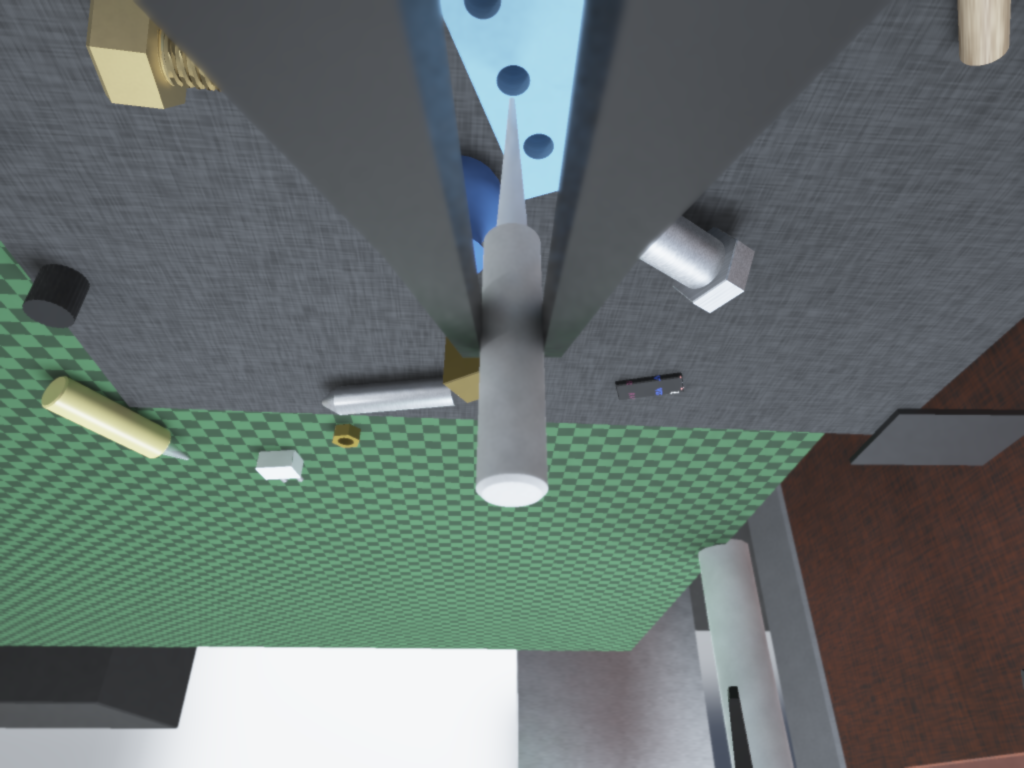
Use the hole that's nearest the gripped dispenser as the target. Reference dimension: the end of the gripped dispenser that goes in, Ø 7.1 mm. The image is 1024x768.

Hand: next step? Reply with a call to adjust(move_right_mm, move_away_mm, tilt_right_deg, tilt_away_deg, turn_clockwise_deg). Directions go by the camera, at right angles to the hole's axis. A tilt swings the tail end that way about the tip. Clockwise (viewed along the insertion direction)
adjust(0.3, 0.0, 0, 0, 0)
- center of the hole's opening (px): (513, 80)
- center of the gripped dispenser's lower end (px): (512, 100)
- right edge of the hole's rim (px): (530, 80)
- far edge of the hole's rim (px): (513, 96)
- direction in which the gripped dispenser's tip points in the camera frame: [0.00, -0.84, 0.54]
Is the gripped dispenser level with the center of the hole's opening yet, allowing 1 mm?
no
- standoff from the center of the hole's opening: 8.1 mm
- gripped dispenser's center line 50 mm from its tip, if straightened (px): (512, 245)
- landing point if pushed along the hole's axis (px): (512, 80)
